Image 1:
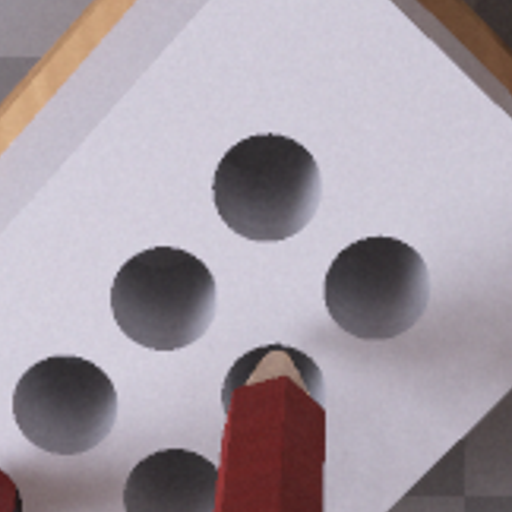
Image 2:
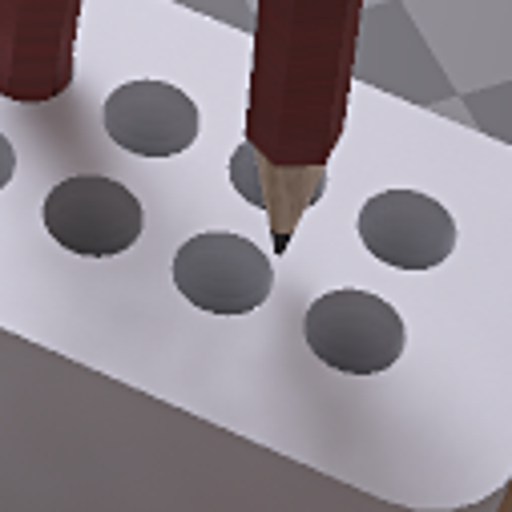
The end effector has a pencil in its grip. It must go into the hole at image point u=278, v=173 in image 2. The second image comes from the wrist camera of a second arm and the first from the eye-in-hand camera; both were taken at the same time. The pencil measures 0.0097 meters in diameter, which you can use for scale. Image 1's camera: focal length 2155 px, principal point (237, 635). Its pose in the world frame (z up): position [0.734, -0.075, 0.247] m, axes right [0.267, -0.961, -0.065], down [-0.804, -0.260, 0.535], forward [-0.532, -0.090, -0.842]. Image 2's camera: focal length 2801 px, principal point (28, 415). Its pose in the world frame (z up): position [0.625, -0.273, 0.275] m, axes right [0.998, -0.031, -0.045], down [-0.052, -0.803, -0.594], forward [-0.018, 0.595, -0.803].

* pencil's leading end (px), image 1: (278, 346)
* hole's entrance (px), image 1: (164, 299)
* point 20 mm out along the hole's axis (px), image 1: (166, 365)
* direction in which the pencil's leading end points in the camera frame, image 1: [0.04, -0.50, 0.87]
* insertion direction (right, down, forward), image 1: [-0.04, -0.44, 0.90]
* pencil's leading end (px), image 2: (279, 251)
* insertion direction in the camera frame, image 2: [-0.10, 0.54, 0.84]
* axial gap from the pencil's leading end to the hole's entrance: 2.2 mm
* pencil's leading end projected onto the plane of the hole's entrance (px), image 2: (275, 264)
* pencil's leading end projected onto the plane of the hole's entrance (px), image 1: (276, 339)
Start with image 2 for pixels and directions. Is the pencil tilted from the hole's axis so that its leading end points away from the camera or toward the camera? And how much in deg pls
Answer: 2° toward
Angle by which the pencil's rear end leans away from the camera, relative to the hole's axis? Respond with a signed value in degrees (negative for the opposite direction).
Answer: 2
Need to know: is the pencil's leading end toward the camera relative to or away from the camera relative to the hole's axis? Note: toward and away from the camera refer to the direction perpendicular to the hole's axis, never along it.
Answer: toward
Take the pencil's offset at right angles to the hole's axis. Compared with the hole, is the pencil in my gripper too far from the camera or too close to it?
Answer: It's too close to the camera.
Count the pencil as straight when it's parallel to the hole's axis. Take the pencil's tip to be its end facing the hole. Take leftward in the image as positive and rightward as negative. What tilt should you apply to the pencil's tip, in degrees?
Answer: 6°
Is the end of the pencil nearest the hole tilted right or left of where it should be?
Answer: right
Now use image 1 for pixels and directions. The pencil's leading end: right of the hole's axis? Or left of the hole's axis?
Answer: right
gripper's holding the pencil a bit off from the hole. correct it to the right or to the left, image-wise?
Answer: to the left
